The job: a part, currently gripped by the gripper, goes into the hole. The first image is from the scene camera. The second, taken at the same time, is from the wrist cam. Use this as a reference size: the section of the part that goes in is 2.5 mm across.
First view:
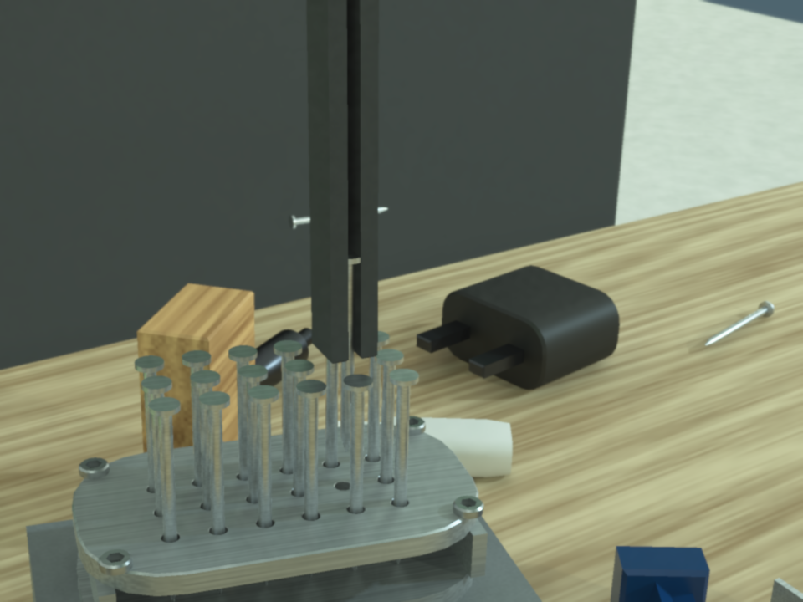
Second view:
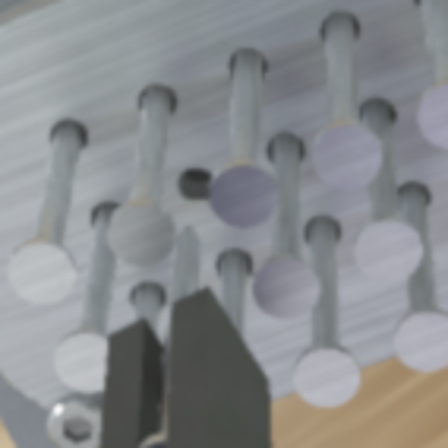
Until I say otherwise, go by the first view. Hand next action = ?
Move the part 0.5 mm left and 0.6 mm to the near side. Then guide it straight in.
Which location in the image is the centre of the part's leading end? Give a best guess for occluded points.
(346, 451)
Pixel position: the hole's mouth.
(343, 485)
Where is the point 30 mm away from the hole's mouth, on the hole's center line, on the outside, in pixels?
(344, 348)
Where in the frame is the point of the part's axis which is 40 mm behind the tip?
(349, 262)
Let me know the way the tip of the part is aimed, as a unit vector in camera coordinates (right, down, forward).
[-0.03, 0.92, 0.39]
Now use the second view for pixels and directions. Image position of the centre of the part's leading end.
(189, 226)
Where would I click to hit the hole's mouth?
(196, 185)
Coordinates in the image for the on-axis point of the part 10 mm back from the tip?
(184, 277)
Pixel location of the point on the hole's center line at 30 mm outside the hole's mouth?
(184, 341)
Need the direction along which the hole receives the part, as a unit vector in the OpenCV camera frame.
[0.02, -0.49, 0.87]
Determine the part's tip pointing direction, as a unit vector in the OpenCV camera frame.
[0.02, -0.49, 0.87]
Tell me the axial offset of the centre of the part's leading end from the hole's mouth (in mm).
7.3 mm
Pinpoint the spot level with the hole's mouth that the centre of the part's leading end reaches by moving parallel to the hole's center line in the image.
(191, 192)
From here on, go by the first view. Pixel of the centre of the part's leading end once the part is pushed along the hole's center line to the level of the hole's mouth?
(345, 483)
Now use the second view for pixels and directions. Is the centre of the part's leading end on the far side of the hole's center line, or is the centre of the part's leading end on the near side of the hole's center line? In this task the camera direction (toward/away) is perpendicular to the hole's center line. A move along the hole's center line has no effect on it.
far side
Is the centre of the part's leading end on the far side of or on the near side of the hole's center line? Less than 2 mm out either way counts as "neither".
neither
